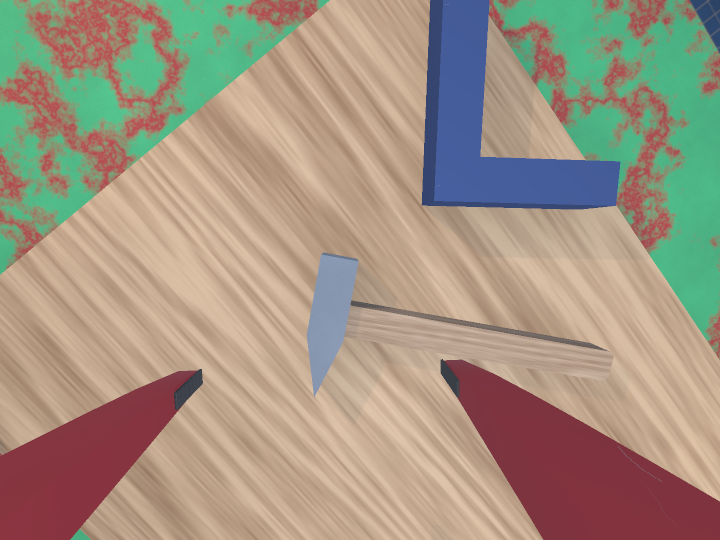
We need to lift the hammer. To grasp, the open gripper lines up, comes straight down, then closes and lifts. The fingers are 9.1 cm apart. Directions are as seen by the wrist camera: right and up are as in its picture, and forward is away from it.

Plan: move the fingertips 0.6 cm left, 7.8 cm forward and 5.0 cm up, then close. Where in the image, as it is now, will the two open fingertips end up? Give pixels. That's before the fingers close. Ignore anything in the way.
(252, 254) and (399, 250)

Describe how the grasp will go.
A finger catches its edge, and pushes it aside.

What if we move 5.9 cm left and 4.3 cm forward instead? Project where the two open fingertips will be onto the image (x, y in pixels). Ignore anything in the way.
(126, 349) and (306, 342)

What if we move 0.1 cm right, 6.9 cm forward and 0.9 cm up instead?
(259, 323) and (413, 318)
